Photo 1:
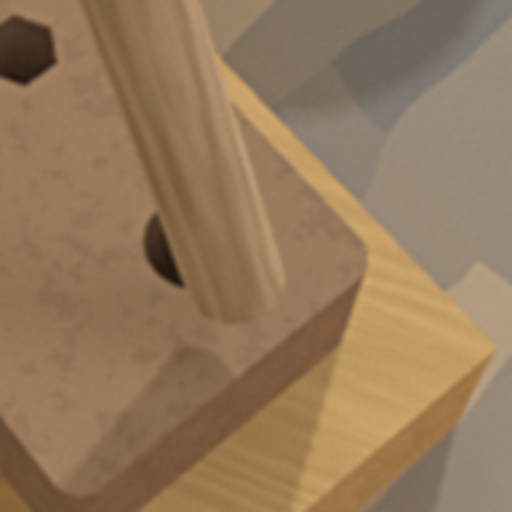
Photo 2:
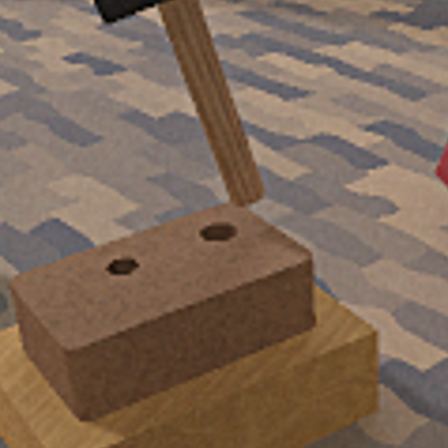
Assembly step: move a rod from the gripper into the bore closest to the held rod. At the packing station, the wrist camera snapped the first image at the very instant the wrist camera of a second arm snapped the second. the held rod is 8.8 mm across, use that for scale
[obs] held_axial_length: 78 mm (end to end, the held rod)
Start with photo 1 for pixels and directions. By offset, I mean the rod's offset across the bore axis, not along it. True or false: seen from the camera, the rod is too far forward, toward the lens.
True

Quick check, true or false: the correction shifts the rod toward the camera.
False

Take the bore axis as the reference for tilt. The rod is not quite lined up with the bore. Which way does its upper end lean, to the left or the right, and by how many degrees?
To the left, 16°

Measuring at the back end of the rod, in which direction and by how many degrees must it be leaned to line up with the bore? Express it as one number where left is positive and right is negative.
-16°

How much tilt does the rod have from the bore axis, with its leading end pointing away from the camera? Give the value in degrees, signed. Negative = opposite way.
-8
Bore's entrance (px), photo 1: (191,243)
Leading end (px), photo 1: (235,281)
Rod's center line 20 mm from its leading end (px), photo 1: (191,153)
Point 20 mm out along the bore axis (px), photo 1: (203,155)
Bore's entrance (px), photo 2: (218,232)
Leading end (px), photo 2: (247,194)
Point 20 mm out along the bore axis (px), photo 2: (213,158)
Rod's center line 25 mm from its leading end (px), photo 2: (217,113)
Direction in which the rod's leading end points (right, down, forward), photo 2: [0.18, 0.66, 0.73]
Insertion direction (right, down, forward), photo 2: [-0.02, 0.83, 0.55]
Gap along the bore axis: 9 mm
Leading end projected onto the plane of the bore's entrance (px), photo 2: (249,226)
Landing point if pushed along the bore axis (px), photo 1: (228,316)
